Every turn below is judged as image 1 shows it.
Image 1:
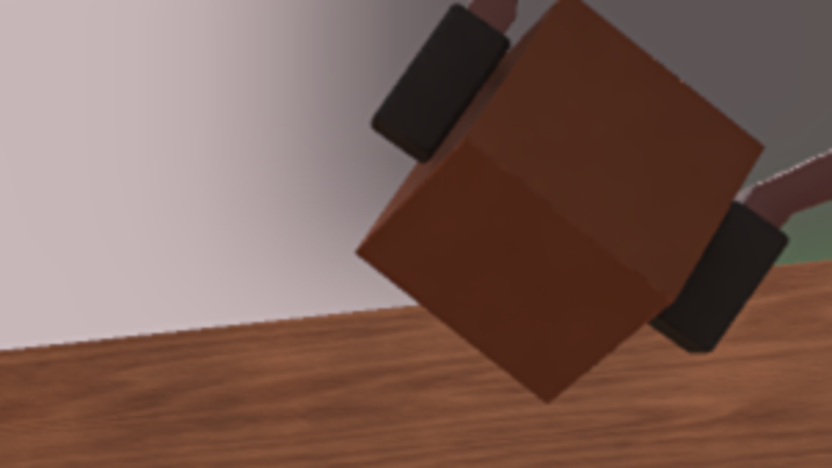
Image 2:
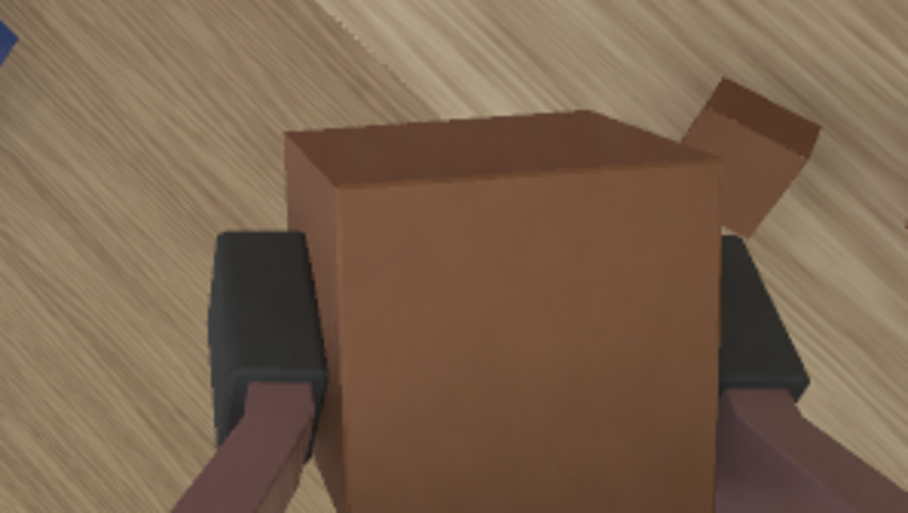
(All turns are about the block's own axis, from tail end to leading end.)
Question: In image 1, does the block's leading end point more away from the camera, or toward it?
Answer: toward

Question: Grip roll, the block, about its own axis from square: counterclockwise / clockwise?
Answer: clockwise
